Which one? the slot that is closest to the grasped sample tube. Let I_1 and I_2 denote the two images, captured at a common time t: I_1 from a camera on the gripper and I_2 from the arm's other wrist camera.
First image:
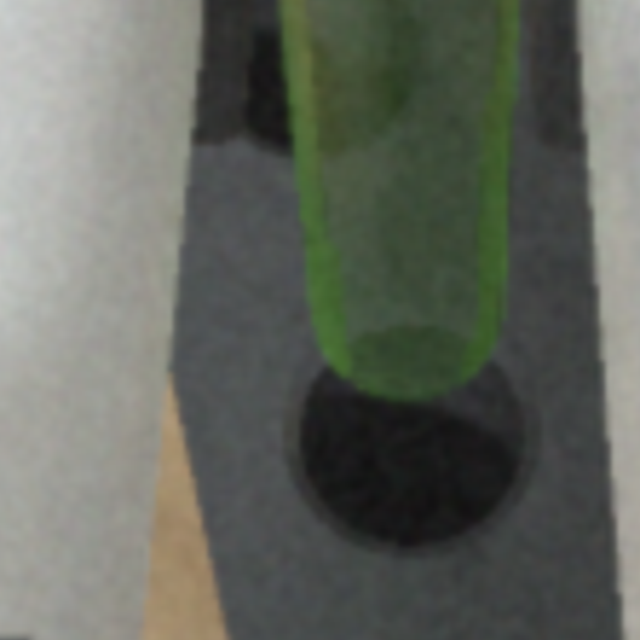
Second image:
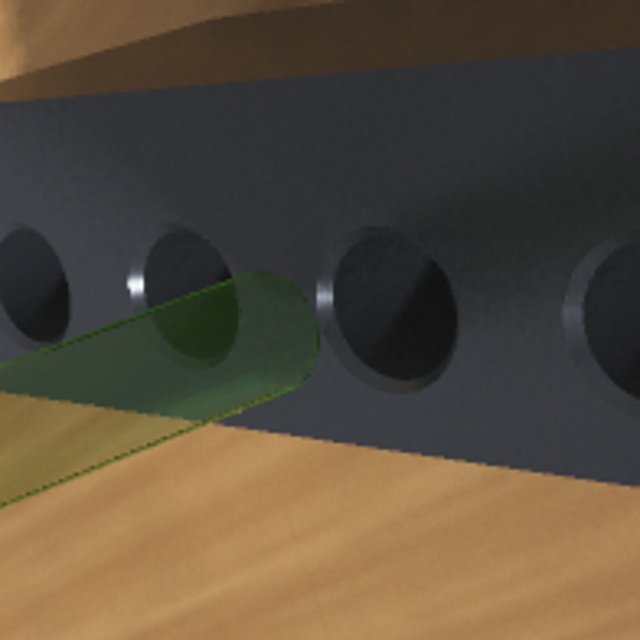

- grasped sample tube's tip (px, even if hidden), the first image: (407, 310)
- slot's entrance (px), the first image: (411, 428)
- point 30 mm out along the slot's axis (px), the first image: (407, 259)
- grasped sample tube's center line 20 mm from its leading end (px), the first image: (404, 188)
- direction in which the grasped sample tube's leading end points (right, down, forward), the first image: [0.02, 0.50, 0.87]
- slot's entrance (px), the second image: (384, 310)
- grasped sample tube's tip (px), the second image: (275, 329)
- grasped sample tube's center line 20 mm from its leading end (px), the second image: (117, 390)
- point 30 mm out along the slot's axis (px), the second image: (150, 404)
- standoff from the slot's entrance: 10.0 mm
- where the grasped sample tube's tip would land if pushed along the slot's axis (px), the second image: (349, 300)
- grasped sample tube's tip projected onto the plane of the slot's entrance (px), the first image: (409, 363)

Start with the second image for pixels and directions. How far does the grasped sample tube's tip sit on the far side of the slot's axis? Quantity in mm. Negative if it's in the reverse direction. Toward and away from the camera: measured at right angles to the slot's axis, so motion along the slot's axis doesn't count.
3.6

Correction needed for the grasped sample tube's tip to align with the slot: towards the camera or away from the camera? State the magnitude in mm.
towards, 3.6 mm

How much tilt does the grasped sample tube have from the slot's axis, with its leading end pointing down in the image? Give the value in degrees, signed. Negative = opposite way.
0
